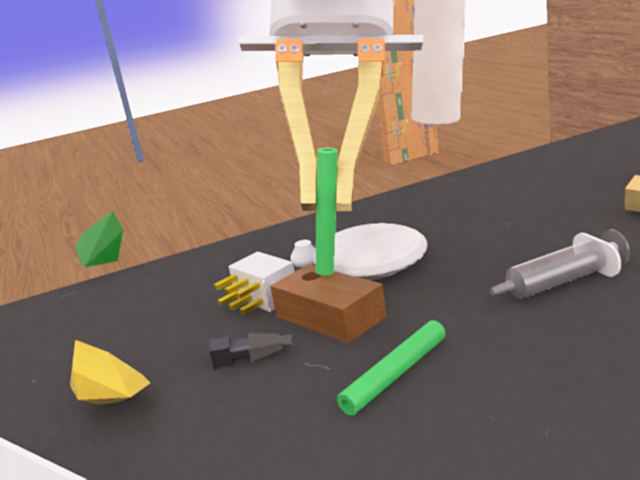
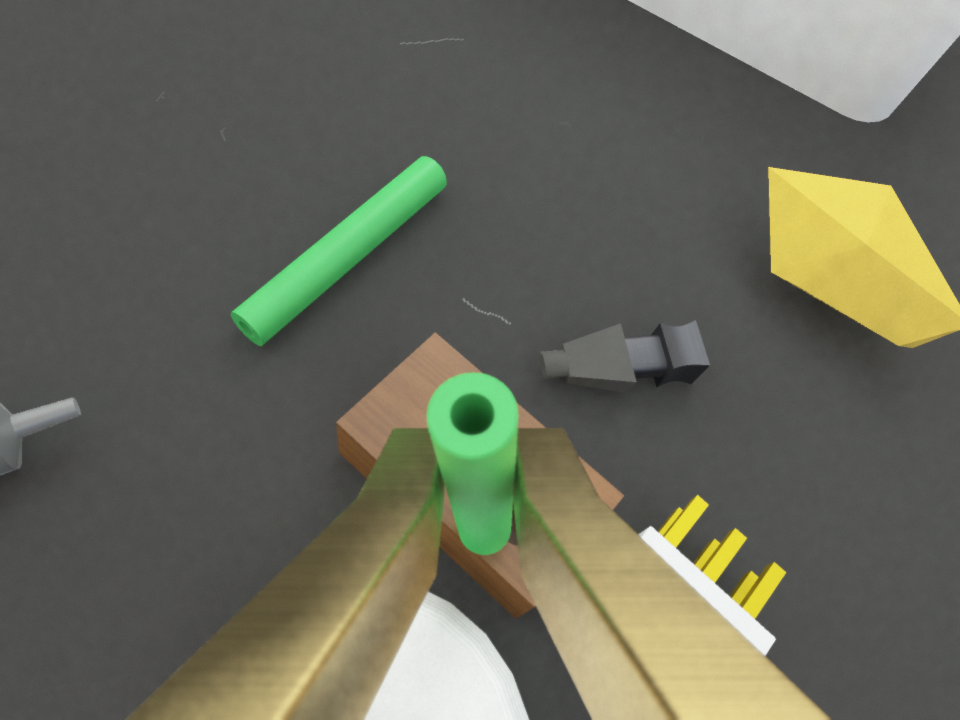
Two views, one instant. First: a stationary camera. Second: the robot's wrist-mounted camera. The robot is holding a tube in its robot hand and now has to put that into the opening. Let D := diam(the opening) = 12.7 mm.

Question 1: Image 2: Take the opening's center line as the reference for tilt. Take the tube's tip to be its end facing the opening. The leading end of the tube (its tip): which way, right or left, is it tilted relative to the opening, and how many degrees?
Right, 9.7°

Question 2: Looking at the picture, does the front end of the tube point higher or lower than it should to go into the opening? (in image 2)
higher

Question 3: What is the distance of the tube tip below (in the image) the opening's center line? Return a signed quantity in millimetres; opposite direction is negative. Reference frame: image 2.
3

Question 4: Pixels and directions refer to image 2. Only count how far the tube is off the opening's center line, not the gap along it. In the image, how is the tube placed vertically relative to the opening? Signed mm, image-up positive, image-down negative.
-3 mm

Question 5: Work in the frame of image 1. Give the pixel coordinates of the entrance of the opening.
(311, 276)

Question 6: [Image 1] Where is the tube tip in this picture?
(324, 271)

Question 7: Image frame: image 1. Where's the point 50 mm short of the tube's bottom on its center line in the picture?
(326, 196)

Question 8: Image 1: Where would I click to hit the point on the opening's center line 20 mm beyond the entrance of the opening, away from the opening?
(306, 248)

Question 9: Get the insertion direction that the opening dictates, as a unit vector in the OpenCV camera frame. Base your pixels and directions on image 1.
[0.15, 0.91, 0.38]

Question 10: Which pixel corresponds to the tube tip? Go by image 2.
(484, 528)

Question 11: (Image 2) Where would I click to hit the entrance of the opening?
(520, 519)

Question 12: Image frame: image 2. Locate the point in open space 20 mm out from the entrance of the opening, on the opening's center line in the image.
(538, 496)

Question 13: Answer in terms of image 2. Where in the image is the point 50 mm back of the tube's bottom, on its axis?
(478, 472)

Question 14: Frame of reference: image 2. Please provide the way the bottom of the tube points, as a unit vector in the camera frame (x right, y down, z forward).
[0.03, 0.40, 0.92]

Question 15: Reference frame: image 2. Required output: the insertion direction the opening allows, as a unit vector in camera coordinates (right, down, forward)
[-0.14, 0.43, 0.89]

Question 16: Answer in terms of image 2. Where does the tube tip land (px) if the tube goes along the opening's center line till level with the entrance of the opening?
(484, 529)

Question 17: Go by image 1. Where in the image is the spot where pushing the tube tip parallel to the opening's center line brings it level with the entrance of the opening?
(325, 272)

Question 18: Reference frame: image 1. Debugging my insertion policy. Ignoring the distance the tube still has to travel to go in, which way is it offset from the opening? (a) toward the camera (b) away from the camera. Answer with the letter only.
b

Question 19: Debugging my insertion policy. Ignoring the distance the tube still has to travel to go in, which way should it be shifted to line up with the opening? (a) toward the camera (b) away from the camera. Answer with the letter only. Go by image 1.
a

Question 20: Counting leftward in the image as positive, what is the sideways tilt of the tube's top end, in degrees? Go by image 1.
-10.0°

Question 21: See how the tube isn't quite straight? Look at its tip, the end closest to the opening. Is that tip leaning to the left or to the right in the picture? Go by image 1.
Left
